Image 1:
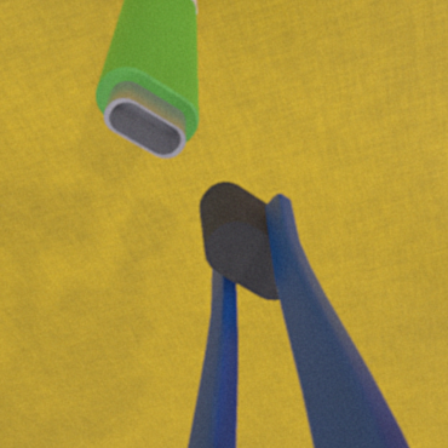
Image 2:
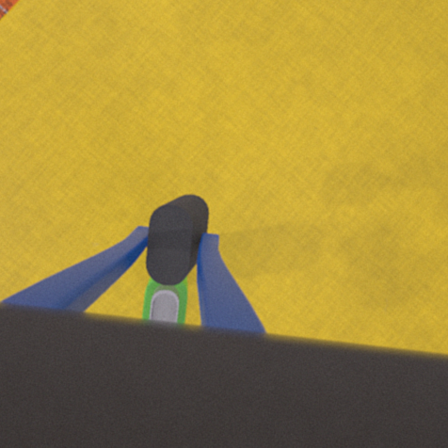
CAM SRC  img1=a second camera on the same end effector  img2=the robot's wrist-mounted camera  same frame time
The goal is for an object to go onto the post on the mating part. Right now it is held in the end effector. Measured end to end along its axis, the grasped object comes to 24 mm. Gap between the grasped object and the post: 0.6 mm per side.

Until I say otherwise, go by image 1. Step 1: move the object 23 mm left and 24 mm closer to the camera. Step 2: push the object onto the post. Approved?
No. Tilt the object's back end 2° left and 15° farther from the camera, pivoting on its leading end. Then make that move, and guide it straight on.

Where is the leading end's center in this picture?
(242, 216)

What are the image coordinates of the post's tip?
(145, 129)

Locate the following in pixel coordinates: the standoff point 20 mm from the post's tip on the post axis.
(139, 179)

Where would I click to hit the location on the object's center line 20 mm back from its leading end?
(253, 252)

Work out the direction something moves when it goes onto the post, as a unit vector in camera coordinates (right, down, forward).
[-0.04, -0.60, 0.80]

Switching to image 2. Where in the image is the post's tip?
(163, 319)

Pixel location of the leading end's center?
(189, 228)

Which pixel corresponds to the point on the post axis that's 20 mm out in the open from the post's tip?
(159, 340)

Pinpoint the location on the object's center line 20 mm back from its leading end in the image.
(172, 241)

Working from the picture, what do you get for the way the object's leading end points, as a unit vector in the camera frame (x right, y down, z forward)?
[0.20, -0.06, 0.98]

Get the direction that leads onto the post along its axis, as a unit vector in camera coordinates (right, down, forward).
[-0.05, 0.04, 1.00]

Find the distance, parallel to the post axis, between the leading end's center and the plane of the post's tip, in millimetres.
4 mm

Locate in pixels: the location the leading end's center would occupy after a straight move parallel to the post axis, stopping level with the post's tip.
(189, 227)

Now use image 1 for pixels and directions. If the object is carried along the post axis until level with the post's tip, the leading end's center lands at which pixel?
(241, 207)
